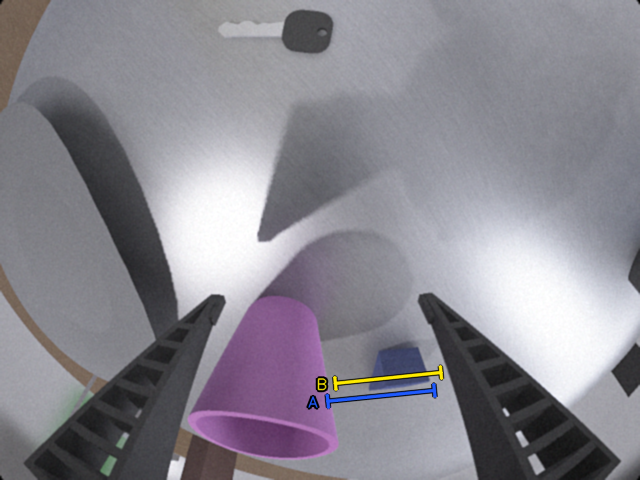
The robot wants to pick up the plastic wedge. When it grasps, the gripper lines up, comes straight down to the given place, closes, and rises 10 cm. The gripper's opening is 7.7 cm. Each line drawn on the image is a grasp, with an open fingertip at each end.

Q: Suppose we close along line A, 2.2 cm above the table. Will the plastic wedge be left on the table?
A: Yes.
